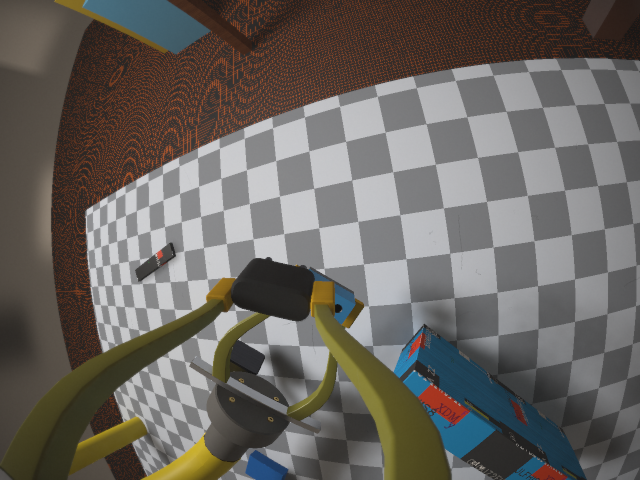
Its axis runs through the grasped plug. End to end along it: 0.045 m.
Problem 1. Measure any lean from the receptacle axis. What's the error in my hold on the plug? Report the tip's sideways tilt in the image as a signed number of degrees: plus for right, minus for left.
-3°
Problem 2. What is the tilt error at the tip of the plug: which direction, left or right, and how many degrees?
Left, 3°
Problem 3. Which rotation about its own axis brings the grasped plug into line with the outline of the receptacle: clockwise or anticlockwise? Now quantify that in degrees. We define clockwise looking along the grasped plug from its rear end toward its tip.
18° clockwise
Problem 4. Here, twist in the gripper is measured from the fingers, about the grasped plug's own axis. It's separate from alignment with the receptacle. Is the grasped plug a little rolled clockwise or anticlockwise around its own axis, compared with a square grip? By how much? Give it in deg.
12° clockwise
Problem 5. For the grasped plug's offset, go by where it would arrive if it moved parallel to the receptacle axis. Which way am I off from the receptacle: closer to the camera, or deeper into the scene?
Closer to the camera.
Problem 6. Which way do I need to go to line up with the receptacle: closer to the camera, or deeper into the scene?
Deeper into the scene.
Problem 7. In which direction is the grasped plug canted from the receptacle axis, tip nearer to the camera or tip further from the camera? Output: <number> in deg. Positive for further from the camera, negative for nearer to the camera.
-4
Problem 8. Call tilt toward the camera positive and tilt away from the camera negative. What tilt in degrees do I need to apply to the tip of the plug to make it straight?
-4°
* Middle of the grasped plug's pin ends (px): (285, 264)
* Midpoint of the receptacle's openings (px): (324, 301)
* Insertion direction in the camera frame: [0.06, -0.17, 0.98]
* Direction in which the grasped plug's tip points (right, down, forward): [0.03, -0.25, 0.97]
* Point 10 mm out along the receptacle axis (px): (323, 307)
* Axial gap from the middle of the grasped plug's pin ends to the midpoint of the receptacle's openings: 21 mm
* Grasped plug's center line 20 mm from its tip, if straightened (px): (278, 275)
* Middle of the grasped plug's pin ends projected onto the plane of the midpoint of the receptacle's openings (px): (291, 255)
